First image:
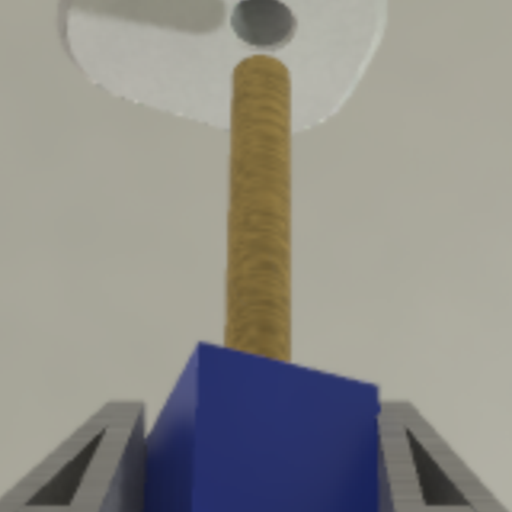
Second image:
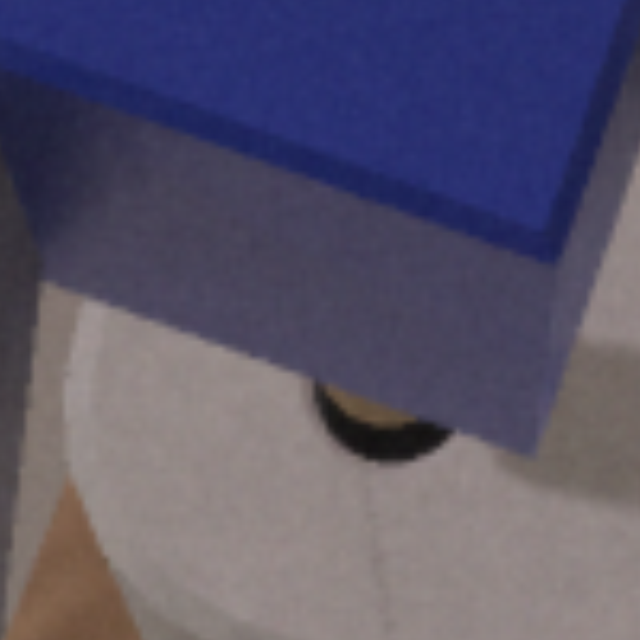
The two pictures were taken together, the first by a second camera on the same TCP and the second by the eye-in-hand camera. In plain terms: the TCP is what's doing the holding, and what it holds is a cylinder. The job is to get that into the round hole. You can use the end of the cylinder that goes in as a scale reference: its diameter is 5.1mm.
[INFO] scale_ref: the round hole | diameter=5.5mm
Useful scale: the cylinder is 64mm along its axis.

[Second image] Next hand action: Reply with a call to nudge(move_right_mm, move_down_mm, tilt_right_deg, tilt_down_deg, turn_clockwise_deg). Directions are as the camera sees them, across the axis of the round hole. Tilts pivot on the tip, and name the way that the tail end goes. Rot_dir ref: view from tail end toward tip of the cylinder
nudge(0.0, -0.1, 0, 0, 0)
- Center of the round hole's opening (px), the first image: (261, 24)
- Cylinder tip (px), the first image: (261, 78)
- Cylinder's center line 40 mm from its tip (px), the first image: (256, 463)
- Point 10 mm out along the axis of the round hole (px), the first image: (260, 103)
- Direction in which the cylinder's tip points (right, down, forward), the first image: [-0.01, -0.84, 0.54]
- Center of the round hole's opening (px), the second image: (393, 377)
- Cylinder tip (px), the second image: (391, 345)
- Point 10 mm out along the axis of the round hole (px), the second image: (391, 327)
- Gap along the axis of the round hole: 7.0 mm
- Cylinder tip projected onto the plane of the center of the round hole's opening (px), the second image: (392, 379)
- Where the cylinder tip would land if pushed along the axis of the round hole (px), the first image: (262, 23)
